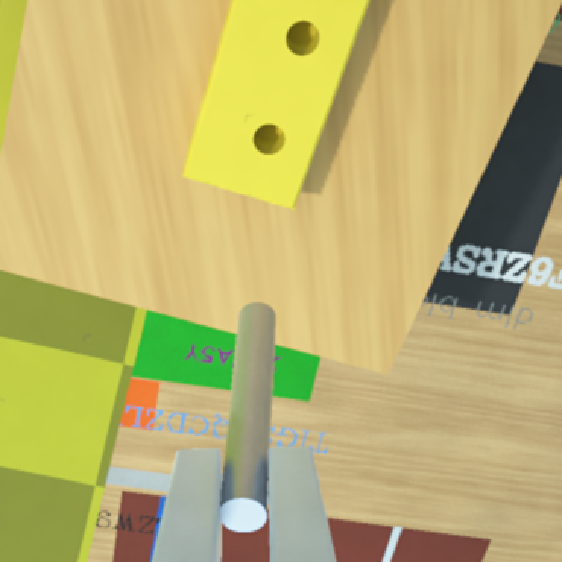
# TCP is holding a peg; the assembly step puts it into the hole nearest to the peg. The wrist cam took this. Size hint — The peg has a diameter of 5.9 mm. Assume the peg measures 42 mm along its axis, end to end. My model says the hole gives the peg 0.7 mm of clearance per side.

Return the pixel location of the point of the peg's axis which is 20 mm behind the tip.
x=251, y=400
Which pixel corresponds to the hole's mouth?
x=269, y=139
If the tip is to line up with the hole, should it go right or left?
right
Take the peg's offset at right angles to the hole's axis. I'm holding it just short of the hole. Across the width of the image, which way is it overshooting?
To the left.
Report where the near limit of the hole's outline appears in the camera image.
x=268, y=123
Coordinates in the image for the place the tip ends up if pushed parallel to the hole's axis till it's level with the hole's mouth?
x=253, y=134
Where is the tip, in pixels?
x=257, y=317
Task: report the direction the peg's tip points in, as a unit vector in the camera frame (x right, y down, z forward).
[0.05, -0.65, 0.76]
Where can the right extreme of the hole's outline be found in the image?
x=285, y=138
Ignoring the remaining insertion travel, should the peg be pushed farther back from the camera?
Yes.
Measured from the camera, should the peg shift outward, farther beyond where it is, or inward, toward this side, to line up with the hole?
Outward
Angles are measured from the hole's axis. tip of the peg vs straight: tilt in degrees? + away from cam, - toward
-5°
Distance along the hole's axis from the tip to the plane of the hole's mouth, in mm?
83 mm
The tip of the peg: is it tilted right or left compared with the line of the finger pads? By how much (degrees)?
3 degrees right
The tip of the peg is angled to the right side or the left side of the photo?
It is angled to the right side.
